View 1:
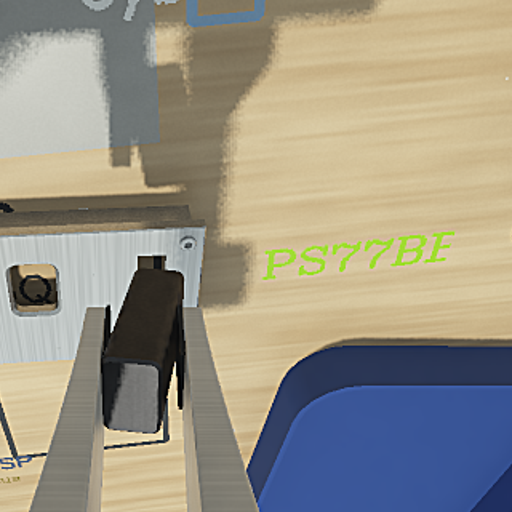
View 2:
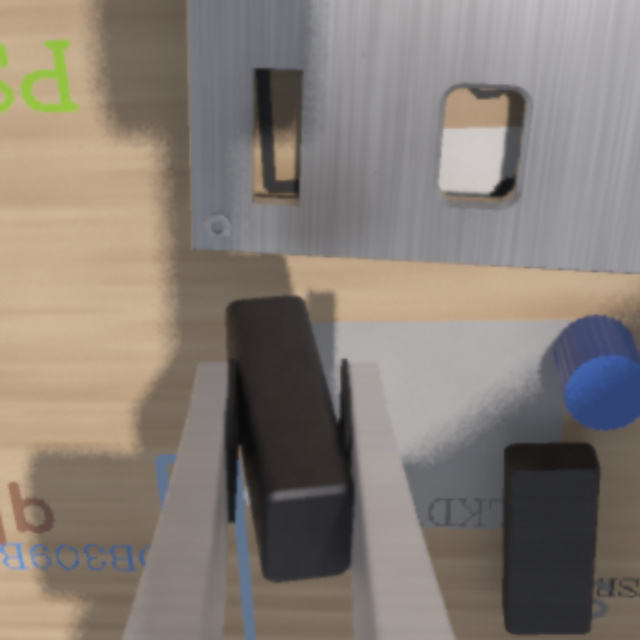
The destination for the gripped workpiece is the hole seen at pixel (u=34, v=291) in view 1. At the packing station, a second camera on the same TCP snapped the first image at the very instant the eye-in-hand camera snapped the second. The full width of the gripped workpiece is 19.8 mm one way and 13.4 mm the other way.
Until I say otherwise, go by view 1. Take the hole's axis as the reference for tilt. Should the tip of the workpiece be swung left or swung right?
It should be swung left.
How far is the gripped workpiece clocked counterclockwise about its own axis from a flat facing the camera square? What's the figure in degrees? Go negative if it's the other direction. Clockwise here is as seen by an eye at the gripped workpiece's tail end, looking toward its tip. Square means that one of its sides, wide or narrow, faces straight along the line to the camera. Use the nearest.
13
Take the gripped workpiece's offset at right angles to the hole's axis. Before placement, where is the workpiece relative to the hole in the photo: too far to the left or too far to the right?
It's too far to the right.
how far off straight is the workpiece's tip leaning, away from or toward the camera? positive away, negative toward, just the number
+16°
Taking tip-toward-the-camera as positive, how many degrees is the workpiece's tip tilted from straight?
-16 degrees
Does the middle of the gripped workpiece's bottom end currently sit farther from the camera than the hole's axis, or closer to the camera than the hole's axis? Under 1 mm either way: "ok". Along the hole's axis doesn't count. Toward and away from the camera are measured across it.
closer
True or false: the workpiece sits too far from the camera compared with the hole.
False
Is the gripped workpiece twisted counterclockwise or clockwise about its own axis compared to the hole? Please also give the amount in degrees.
counterclockwise, 1°
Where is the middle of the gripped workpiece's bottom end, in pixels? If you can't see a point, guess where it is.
(158, 301)
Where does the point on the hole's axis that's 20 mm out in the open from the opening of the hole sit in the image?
(34, 336)
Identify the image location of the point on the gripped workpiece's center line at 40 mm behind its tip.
(134, 386)
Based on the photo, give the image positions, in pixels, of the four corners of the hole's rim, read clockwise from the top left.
(8, 267), (54, 265), (59, 312), (15, 315)
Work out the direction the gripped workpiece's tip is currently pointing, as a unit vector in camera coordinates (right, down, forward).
[0.15, -0.53, 0.83]
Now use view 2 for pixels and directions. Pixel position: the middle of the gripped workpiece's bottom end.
(265, 340)
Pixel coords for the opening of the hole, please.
(481, 148)
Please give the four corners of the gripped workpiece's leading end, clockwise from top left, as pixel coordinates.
(229, 301), (300, 294), (299, 377), (232, 383)
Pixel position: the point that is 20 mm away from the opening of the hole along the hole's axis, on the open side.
(488, 179)
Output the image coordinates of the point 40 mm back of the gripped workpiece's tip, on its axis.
(303, 515)
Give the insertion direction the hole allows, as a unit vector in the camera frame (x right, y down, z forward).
[0.10, -0.49, 0.87]
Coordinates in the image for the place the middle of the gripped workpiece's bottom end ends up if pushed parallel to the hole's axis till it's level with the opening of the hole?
(285, 268)
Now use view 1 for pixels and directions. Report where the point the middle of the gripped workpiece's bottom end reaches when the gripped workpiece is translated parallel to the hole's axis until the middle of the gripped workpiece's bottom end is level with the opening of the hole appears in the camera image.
(146, 222)
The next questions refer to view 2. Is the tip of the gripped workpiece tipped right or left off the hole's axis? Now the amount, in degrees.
left, 15°
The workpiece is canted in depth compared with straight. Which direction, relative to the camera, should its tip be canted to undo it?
Away from the camera
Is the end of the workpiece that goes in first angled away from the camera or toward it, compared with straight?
toward
